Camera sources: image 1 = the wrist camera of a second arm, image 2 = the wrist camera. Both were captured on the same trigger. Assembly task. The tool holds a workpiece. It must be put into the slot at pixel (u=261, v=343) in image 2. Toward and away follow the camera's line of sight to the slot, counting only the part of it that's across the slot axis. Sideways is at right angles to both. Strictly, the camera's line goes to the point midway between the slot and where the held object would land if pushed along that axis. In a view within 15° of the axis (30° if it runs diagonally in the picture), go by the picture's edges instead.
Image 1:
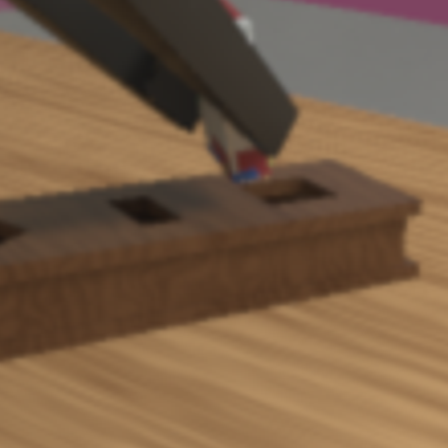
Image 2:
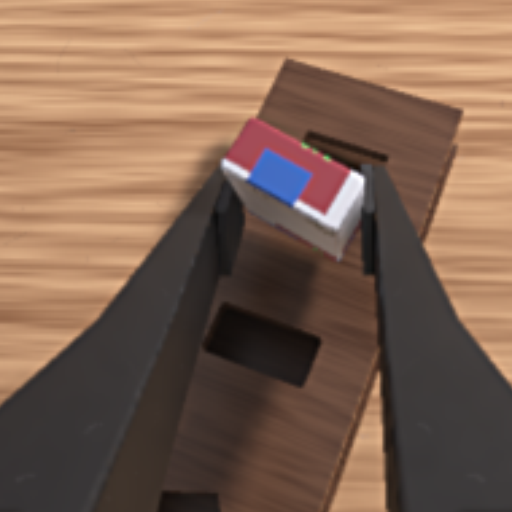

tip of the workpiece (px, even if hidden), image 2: (304, 216)
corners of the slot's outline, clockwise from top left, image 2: (222, 300), (323, 337), (303, 389), (199, 349)
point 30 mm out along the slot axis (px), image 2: (237, 298)
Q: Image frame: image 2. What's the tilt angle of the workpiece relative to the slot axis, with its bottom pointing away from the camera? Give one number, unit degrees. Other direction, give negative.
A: 12.6
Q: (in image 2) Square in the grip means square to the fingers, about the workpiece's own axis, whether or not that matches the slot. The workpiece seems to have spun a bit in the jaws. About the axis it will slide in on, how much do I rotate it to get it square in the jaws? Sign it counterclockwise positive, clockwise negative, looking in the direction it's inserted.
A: 29.7°
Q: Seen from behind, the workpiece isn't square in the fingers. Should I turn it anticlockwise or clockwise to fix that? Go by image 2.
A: anticlockwise
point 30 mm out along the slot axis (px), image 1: (134, 84)
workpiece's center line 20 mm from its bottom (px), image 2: (298, 195)
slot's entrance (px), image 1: (144, 210)
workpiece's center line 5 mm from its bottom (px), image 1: (236, 144)
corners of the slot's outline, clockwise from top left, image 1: (104, 200), (146, 195), (185, 220), (141, 227)
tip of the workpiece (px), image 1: (239, 162)
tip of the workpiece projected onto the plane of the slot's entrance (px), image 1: (240, 196)
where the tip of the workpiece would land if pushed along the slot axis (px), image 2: (308, 232)
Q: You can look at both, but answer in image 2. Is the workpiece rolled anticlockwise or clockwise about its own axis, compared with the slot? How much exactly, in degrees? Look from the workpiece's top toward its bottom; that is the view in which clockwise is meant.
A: 9.2° clockwise
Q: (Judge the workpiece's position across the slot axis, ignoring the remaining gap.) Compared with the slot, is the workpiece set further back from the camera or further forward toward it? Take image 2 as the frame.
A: Further back
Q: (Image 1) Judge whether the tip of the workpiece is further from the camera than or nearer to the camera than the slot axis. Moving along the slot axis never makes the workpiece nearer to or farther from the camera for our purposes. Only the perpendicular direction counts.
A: further
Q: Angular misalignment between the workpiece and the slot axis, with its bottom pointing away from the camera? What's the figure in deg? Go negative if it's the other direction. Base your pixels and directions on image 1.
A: 10.6
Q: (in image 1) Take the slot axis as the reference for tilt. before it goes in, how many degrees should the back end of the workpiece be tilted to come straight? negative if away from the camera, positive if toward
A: -10.6°
